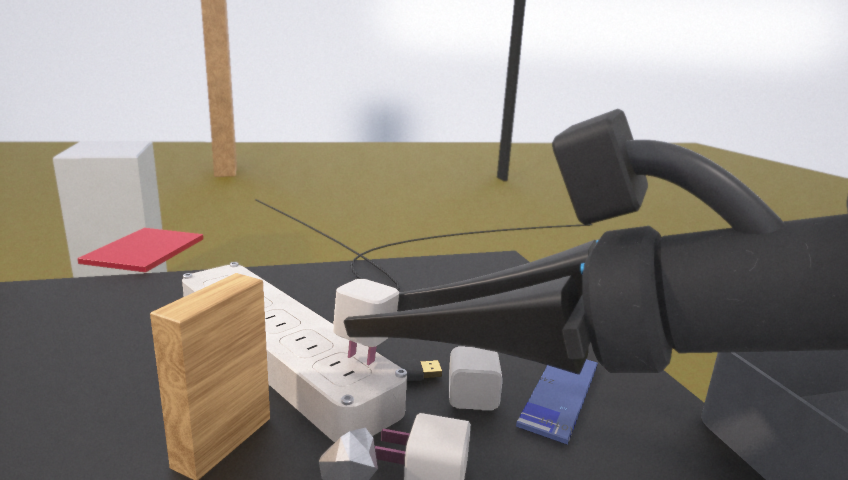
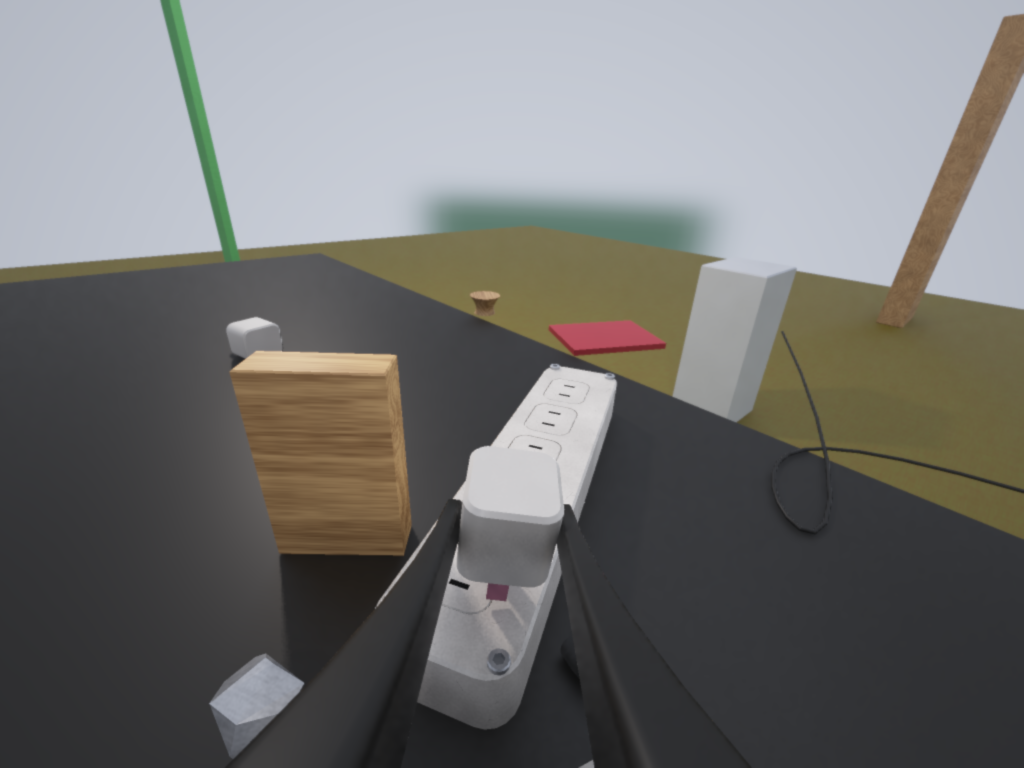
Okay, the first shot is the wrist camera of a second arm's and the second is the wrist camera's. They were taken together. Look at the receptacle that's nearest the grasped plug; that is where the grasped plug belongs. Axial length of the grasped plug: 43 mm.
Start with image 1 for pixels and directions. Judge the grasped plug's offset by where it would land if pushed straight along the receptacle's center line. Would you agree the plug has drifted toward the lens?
No
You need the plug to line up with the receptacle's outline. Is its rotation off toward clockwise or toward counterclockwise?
It's off toward counterclockwise.
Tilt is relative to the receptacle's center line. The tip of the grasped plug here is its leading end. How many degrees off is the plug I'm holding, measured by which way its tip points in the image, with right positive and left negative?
-5°
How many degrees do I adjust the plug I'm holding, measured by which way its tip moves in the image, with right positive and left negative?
5°
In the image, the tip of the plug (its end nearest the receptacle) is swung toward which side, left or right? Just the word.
left
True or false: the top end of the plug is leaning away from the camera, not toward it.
True
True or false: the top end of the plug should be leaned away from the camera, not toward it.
False
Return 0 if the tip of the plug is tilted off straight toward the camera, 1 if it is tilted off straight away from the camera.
0
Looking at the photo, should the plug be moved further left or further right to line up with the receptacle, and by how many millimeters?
Further left, 11 mm
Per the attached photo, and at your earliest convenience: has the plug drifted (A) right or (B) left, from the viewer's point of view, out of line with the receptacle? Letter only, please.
A
